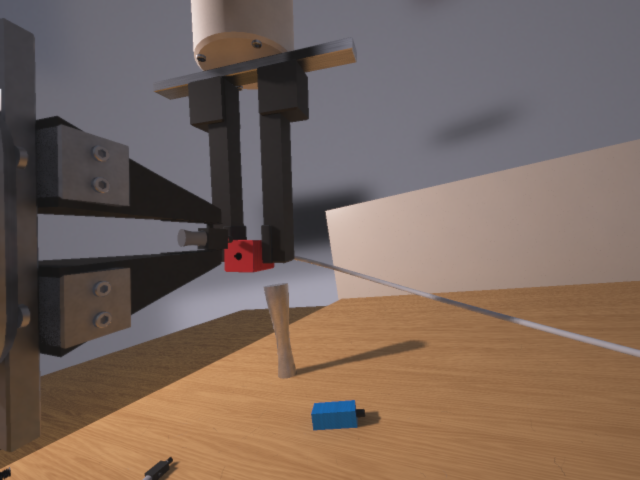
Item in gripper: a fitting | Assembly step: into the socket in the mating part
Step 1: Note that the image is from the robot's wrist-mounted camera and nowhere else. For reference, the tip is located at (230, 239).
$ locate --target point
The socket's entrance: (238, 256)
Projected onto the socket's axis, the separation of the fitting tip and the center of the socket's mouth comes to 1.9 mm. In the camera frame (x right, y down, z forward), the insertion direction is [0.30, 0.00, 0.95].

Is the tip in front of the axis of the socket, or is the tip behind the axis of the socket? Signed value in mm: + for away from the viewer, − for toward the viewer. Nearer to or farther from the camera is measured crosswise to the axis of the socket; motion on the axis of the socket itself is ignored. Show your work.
Tip at (230, 239), socket at (238, 256)
Gap along the axis ≈ 1.9 mm
Pushed straight in, it lands at (232, 239)
Its miss has a component of 5.6 px away from the viewer
Scale that way ≈ 1.55 px/mm
Offset = 5.6 / 1.55 = 3.6 mm
So: +3.6

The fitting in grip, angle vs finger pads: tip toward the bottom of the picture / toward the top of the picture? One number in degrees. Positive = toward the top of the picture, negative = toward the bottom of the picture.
-2

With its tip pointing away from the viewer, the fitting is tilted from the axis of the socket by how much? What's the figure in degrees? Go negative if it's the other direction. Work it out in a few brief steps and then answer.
If it were straight, the fitting would be seen about 36° from end-on
It's seen about 36° from end-on
Its rear end leans 36 - 36 = 0°
So: 0

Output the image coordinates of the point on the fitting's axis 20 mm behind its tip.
(204, 238)

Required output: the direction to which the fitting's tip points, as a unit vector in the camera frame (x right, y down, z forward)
[0.30, 0.02, 0.95]

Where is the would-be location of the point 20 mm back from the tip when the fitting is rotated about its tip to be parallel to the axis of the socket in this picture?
(204, 239)

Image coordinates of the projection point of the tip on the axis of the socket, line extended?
(236, 256)
